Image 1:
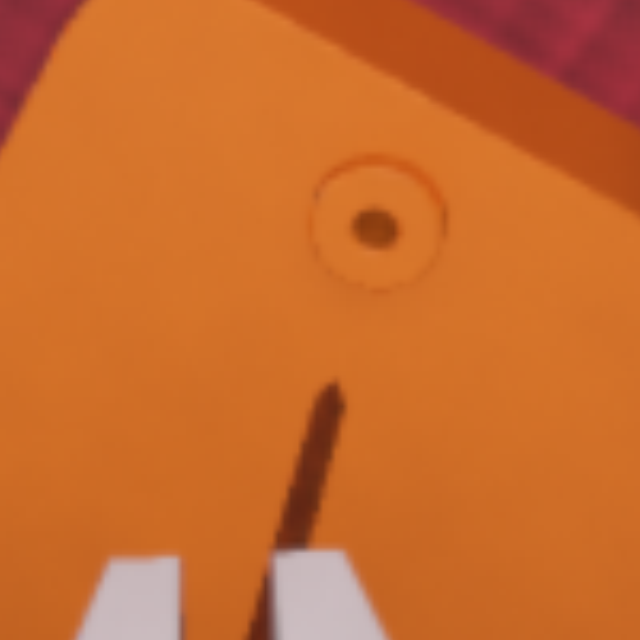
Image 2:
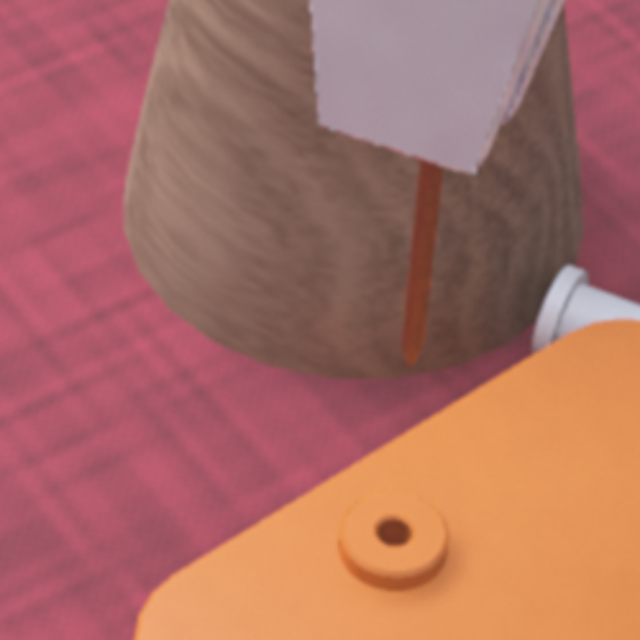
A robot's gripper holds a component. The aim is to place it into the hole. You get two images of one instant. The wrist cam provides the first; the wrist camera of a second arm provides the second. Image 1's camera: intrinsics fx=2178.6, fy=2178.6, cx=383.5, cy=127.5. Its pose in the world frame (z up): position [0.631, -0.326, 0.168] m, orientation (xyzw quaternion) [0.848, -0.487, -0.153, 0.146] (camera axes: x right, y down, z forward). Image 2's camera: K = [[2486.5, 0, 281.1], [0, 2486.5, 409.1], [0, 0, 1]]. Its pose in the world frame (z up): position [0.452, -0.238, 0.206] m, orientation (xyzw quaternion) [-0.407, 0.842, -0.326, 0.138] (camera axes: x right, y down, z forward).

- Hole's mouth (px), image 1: (375, 231)
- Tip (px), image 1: (336, 381)
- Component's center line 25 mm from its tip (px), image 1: (275, 603)
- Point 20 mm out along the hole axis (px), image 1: (340, 360)
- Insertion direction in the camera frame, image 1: [0.12, -0.40, 0.91]
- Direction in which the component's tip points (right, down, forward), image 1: [0.12, -0.40, 0.91]
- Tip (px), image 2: (409, 366)
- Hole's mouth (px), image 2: (394, 530)
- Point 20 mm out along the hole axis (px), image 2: (409, 392)
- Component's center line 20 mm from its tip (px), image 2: (427, 204)
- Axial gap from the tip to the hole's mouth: 23.2 mm
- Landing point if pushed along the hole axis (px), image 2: (392, 528)
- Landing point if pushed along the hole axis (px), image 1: (377, 228)

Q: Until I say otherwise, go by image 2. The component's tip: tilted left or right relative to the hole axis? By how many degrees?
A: 0 degrees

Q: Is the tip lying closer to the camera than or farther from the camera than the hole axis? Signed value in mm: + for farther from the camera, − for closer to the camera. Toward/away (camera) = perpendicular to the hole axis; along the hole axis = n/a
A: 0.2
